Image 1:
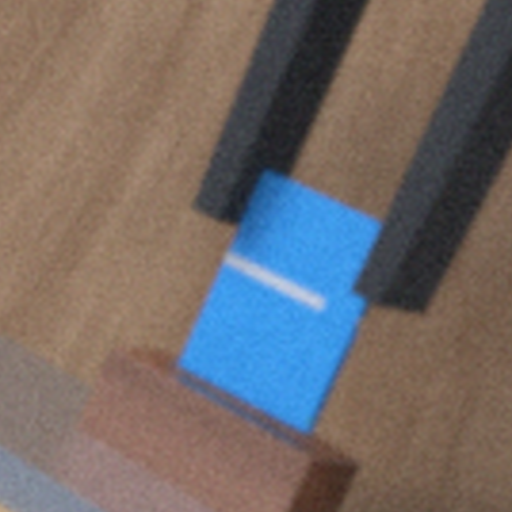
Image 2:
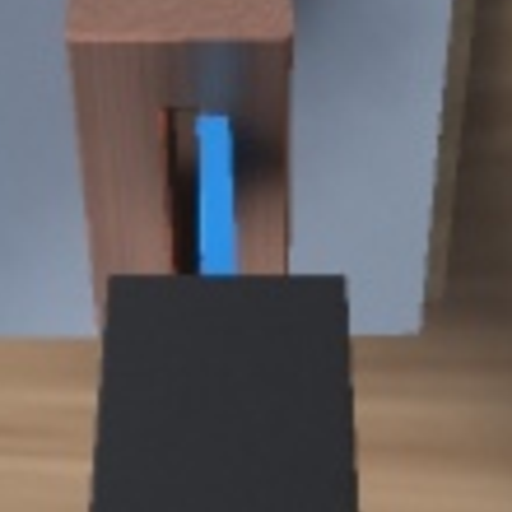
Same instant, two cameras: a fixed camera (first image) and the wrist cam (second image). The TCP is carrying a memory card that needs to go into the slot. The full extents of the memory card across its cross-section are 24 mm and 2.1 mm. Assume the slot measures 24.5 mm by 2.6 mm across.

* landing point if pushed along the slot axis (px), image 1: x=242, y=402
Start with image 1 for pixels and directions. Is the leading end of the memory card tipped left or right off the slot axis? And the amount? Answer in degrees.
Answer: 0°
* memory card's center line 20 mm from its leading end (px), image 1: x=299, y=276
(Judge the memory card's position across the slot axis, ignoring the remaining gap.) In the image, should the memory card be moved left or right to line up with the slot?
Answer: Left
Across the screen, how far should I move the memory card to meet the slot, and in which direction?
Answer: 0.9 mm to the left
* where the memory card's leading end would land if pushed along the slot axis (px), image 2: x=215, y=240
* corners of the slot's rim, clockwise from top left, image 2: x=163, y=112, x=199, y=112, x=209, y=353, x=178, y=353
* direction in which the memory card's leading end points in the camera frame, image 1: [-0.38, 0.90, 0.20]
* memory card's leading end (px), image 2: x=214, y=245
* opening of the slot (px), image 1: x=236, y=402
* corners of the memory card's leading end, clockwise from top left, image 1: x=177, y=365, x=184, y=367, x=311, y=434, x=304, y=433
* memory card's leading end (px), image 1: x=243, y=399
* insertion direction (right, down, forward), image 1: [-0.37, 0.89, 0.25]
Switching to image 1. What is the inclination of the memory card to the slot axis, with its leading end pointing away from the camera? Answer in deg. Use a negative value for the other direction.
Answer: -3
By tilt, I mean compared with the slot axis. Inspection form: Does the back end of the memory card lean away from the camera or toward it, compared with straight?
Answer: The back end leans 3° away from the camera.
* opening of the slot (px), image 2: x=188, y=241
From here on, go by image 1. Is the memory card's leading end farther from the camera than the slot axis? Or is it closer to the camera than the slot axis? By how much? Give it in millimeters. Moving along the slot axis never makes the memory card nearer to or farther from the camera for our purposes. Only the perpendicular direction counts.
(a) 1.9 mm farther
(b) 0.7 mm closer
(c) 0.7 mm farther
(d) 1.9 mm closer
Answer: a
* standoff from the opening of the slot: 0.5 mm
